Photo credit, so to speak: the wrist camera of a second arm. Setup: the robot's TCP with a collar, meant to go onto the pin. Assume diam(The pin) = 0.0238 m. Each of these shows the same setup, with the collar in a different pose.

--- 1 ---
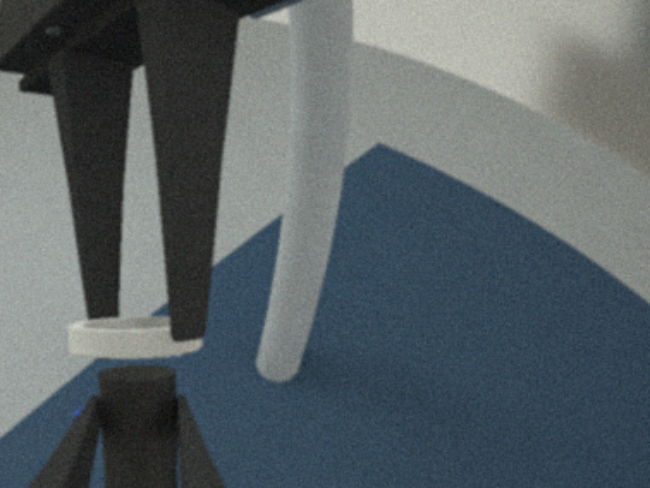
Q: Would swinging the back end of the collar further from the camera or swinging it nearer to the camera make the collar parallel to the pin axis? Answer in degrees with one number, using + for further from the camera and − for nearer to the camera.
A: 0
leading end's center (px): (135, 347)
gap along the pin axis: 7.8 mm

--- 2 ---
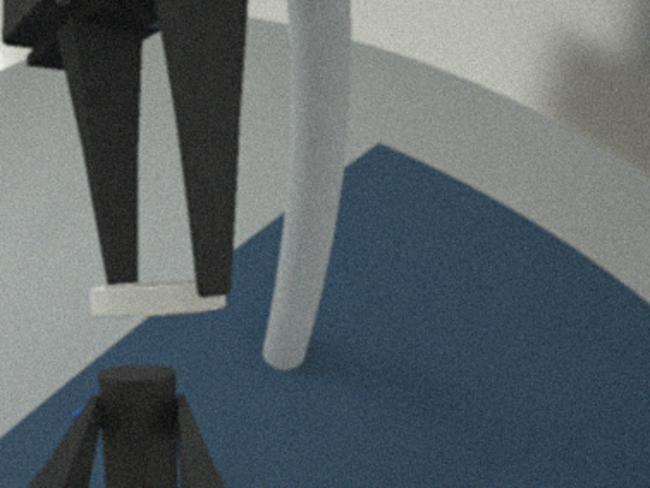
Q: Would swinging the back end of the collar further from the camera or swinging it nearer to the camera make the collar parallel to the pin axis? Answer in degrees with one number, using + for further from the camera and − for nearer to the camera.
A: 1
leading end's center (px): (158, 308)
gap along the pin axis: 19.3 mm

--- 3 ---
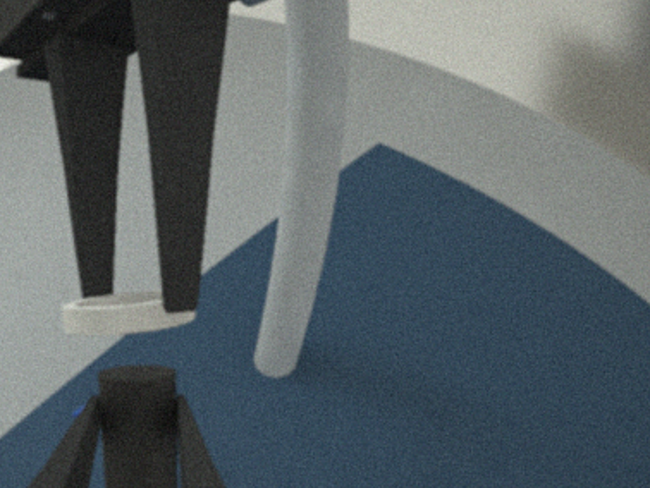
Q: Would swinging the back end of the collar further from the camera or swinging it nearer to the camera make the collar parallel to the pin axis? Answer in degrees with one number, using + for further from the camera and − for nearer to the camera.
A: 3
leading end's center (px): (129, 322)
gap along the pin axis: 15.1 mm

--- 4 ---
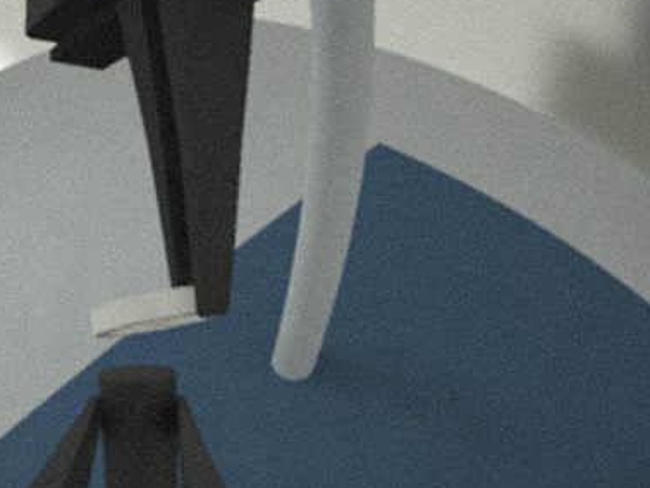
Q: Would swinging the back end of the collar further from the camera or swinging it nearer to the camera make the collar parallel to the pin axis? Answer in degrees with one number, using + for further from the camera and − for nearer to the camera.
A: -11
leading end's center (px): (160, 325)
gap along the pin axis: 14.2 mm

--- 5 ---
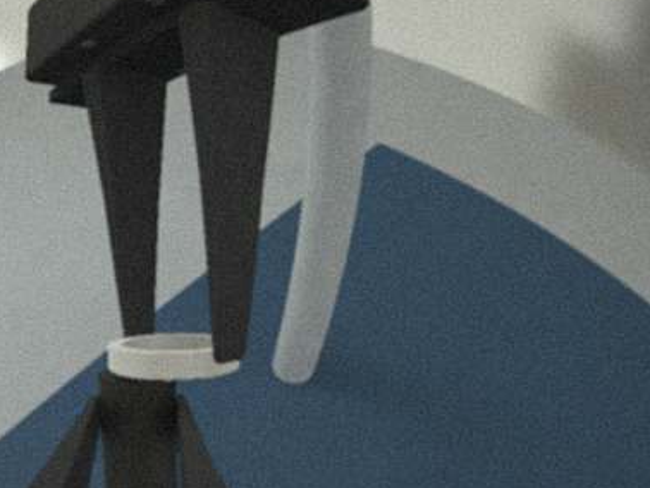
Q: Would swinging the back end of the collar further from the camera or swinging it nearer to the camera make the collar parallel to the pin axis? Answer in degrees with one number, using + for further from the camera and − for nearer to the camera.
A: 0
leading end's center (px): (174, 365)
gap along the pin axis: 1.6 mm

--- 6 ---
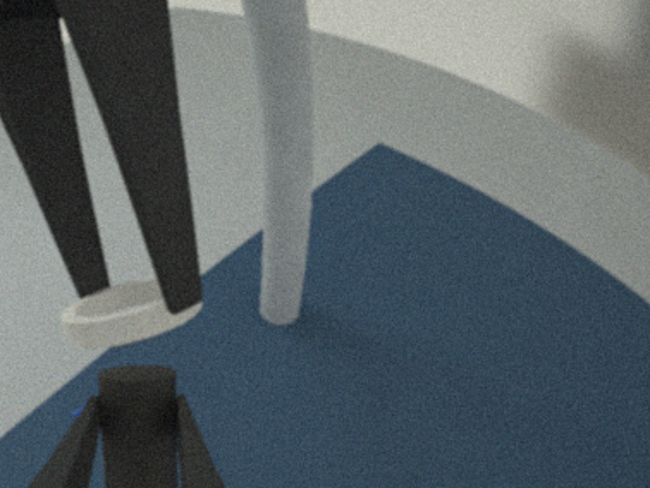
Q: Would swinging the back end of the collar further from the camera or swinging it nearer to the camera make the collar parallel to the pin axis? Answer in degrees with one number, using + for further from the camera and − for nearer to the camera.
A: 11
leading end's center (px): (134, 319)
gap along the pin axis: 16.6 mm

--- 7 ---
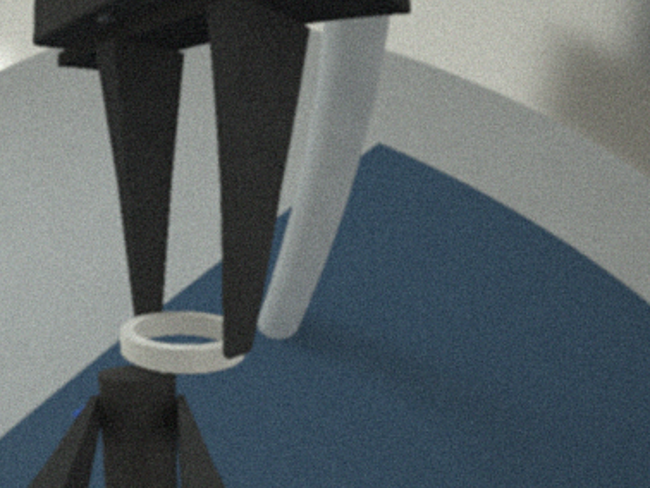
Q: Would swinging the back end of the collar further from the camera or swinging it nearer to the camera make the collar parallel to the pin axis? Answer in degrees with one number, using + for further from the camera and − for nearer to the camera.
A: 11
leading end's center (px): (183, 349)
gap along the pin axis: 5.1 mm

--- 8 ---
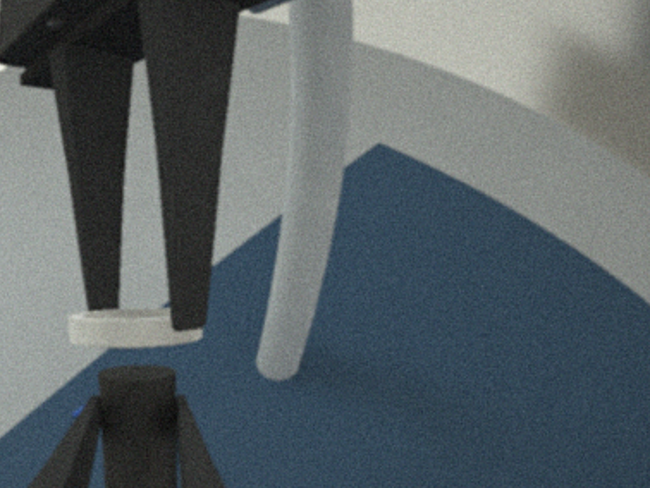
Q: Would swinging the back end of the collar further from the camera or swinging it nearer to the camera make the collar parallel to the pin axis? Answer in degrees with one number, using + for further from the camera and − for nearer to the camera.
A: 0
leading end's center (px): (135, 337)
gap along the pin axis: 10.6 mm
